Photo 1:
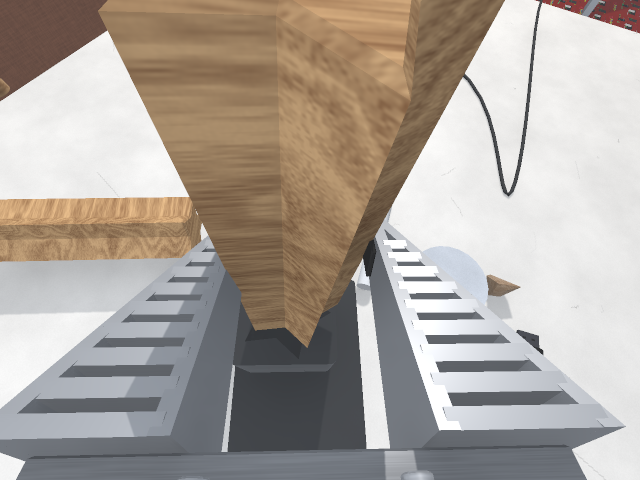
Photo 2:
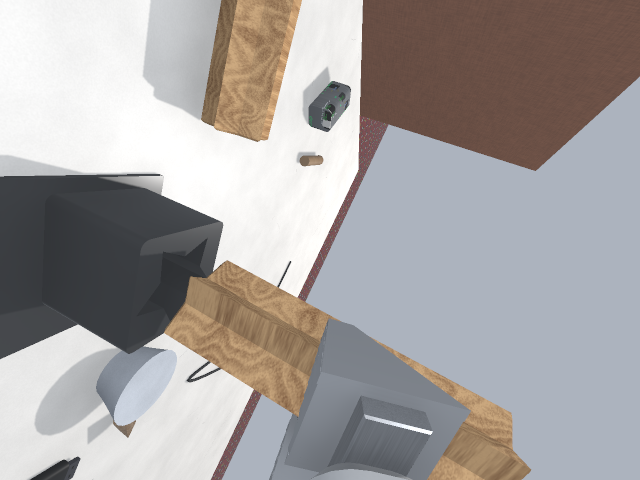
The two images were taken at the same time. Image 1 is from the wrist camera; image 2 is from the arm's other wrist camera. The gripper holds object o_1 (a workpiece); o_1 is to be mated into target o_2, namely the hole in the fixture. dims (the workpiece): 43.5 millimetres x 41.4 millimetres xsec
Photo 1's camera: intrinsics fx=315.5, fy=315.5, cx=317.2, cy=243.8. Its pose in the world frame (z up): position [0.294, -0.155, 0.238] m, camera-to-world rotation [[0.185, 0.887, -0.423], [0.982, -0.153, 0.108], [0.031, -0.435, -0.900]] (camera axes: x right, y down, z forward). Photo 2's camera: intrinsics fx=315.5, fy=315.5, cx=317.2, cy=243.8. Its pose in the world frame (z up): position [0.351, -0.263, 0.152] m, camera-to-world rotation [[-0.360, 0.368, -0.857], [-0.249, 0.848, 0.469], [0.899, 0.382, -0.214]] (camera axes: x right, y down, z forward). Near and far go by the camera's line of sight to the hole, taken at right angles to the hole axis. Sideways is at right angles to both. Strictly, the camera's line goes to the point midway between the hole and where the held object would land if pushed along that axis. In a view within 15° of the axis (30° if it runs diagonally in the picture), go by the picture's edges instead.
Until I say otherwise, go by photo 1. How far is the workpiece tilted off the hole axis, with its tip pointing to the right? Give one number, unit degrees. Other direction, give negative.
-3
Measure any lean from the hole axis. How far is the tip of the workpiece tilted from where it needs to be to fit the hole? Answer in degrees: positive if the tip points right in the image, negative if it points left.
-3°
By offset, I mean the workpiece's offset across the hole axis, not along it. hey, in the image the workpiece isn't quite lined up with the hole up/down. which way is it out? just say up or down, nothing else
up
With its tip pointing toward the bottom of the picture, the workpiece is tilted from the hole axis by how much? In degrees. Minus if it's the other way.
0
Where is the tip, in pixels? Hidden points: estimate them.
[293, 304]
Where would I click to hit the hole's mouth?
[284, 312]
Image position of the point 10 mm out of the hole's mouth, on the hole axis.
[283, 308]
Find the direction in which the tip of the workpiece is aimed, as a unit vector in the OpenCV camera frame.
[-0.09, 0.43, 0.90]
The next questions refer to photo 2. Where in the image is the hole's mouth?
[180, 281]
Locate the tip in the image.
[199, 298]
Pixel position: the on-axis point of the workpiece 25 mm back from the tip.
[241, 323]
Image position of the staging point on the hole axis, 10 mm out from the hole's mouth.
[197, 290]
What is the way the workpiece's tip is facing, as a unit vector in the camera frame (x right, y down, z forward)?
[-0.88, -0.43, 0.20]
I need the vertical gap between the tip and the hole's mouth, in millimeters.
11
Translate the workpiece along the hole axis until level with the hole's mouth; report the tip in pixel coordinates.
[180, 289]
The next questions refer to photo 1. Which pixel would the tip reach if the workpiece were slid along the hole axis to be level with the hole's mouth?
[294, 309]
